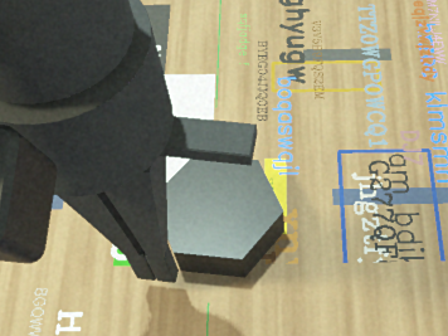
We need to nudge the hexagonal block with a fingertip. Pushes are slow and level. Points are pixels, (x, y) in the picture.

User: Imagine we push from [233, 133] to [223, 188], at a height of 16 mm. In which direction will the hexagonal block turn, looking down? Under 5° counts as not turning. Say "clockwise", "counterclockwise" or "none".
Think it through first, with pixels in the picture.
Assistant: In the picture, it goes mostly down.
The center of mass is at [219, 215]. Projected to the push's height, it's at [218, 211].
The push's line passes through the center of mass.
Pushing down, through the center of mass, slides it with almost no turn.
Answer: none
